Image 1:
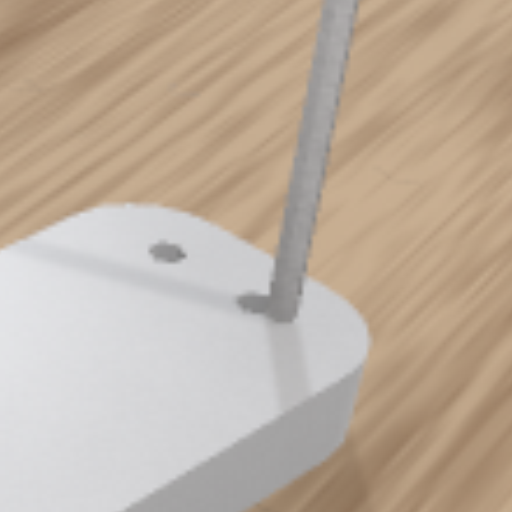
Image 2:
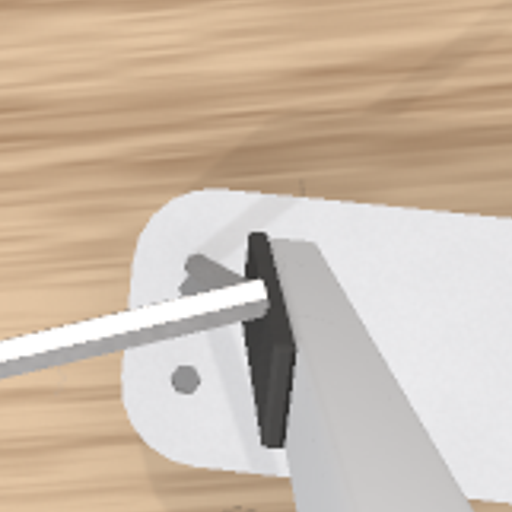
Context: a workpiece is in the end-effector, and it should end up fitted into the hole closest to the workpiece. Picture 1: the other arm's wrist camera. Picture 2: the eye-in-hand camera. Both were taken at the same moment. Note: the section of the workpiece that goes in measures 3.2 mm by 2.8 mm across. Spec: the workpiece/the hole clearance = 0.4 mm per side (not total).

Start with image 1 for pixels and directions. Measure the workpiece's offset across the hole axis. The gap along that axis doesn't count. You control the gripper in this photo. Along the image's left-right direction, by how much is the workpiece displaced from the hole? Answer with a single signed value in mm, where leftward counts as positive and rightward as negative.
-3 mm
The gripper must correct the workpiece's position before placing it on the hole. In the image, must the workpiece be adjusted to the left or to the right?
To the left
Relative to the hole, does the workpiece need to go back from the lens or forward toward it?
Back from the lens, 2 mm.
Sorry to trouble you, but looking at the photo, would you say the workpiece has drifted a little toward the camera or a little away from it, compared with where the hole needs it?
toward
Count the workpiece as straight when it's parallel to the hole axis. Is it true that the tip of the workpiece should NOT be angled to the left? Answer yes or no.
no
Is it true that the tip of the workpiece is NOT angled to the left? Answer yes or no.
yes
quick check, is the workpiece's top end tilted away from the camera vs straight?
no
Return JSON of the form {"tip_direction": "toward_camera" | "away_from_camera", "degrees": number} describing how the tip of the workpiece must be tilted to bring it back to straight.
{"tip_direction": "toward_camera", "degrees": 3}
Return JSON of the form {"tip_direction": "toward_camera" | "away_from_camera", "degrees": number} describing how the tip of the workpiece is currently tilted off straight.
{"tip_direction": "away_from_camera", "degrees": 3}
